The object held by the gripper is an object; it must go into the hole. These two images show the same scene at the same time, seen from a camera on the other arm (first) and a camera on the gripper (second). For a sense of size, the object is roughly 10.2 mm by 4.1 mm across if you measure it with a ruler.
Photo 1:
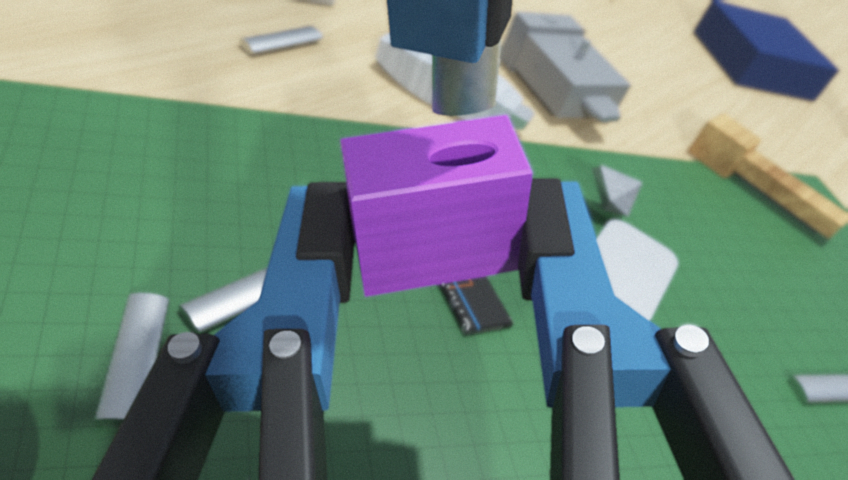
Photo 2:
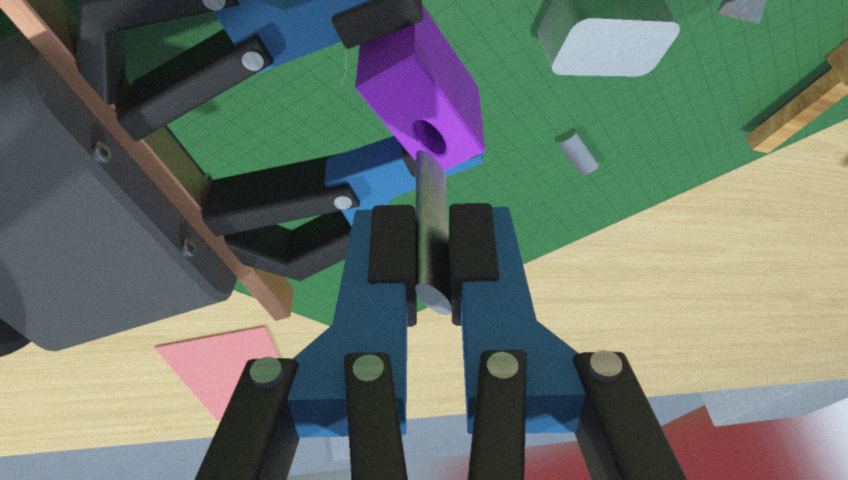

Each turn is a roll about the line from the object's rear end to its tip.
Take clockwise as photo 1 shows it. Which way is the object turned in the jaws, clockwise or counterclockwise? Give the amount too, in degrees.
31° counterclockwise

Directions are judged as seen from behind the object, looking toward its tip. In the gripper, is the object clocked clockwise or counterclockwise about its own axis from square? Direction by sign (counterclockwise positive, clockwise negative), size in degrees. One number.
31

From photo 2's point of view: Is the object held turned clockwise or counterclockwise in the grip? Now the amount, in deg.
31° counterclockwise

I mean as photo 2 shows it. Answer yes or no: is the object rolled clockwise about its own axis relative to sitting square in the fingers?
No
